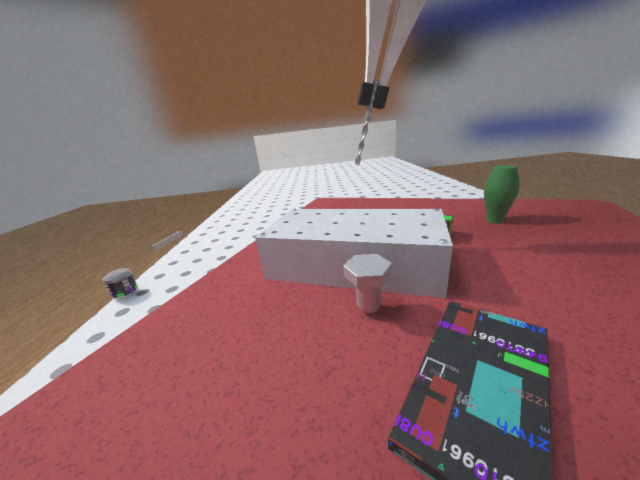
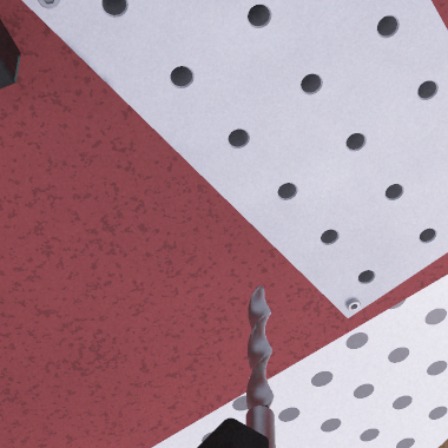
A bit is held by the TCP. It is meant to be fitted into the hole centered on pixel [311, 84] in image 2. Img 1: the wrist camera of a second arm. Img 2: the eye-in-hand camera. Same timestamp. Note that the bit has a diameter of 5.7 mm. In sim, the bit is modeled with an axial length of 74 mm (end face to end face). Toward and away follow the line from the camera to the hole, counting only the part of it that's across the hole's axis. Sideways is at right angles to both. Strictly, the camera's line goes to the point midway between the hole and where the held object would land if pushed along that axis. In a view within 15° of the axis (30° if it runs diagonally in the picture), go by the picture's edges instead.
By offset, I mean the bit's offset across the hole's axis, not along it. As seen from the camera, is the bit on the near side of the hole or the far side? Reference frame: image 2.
far
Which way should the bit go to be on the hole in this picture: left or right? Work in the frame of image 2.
right
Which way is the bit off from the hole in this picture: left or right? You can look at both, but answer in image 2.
left
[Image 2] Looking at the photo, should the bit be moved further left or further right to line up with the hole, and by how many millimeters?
Further right, 36.6 mm
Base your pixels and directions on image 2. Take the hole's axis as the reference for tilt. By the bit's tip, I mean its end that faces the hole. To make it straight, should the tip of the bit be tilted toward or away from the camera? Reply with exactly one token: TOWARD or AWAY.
TOWARD
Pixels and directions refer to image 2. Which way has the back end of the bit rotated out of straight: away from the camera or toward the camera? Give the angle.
Toward the camera, 14°
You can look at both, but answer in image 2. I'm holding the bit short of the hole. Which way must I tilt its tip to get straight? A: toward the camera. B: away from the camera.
A
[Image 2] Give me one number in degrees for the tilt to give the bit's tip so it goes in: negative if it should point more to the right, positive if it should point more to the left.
+8°
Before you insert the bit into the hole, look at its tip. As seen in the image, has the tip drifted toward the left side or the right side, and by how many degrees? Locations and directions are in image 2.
The right side, 8 degrees
